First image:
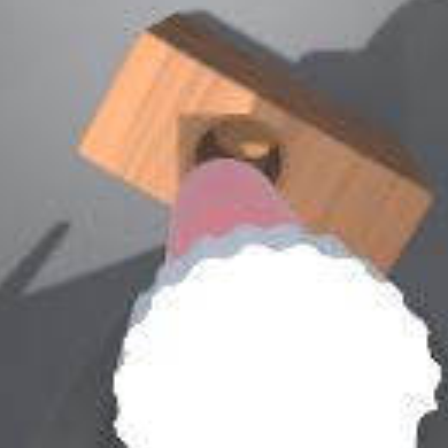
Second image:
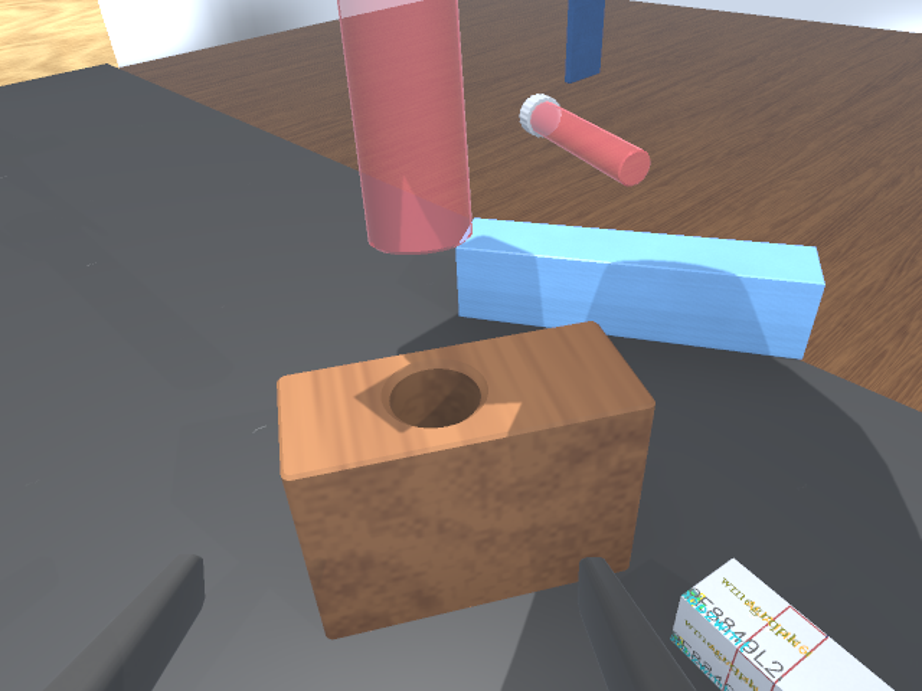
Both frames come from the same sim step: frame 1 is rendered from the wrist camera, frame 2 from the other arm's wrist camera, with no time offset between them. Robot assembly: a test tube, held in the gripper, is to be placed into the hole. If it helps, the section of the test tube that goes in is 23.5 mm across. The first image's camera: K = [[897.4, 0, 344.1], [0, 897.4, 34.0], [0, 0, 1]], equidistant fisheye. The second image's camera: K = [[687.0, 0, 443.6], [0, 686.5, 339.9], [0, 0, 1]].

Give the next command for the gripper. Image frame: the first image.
Swing the test tube's tail end 6 deg left and 9 deg down in the image, pivoting on its tip. Then slide it straight in.
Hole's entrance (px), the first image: (237, 163)
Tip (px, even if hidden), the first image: (225, 209)
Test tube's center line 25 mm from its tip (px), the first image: (230, 226)
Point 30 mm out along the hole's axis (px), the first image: (230, 193)
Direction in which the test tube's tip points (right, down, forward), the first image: [-0.17, 0.05, 0.98]
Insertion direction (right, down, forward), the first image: [-0.06, -0.10, 0.99]
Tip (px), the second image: (420, 240)
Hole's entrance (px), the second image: (434, 391)
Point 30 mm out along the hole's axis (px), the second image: (426, 294)
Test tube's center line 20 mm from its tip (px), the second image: (412, 149)
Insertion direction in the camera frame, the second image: [0.06, 0.81, 0.58]
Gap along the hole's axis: 44.3 mm
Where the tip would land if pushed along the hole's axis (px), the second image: (433, 390)
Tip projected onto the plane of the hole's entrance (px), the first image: (237, 162)
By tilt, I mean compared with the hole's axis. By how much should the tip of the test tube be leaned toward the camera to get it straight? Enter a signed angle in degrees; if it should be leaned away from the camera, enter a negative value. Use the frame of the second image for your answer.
-11°
